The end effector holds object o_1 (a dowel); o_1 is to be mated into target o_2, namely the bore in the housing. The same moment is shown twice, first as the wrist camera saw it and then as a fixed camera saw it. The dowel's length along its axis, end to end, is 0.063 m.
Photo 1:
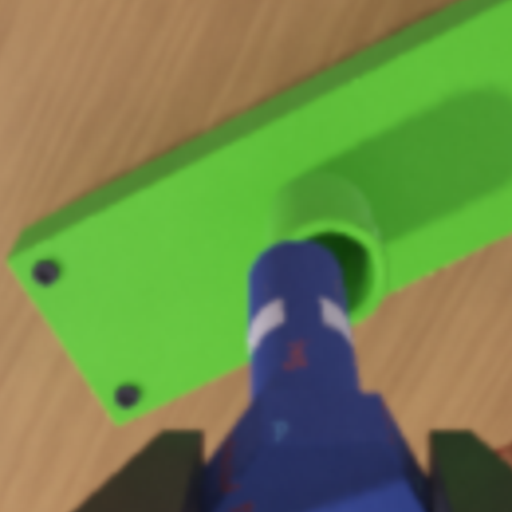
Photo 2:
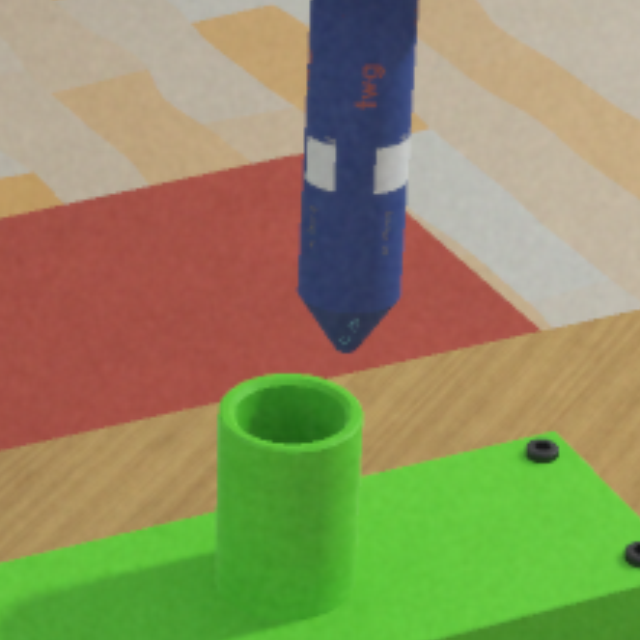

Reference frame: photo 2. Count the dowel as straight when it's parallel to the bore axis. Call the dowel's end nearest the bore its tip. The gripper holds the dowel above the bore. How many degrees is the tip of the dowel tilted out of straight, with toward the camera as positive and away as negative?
+7°

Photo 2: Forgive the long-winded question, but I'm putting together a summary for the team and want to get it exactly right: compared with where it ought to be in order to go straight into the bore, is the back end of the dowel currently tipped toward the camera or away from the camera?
Away

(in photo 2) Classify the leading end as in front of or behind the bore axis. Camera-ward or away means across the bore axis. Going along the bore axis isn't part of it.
in front
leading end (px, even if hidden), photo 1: (292, 256)
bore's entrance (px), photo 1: (330, 276)
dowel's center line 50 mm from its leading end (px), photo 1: (311, 454)
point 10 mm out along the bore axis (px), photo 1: (336, 298)
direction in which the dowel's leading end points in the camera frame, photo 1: [-0.07, -0.51, 0.86]
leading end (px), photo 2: (345, 348)
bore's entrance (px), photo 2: (290, 410)
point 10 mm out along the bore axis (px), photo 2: (292, 348)
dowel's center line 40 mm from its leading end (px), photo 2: (361, 62)
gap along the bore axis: 16.2 mm
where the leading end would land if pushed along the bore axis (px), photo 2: (341, 450)
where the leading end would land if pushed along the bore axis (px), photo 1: (287, 223)
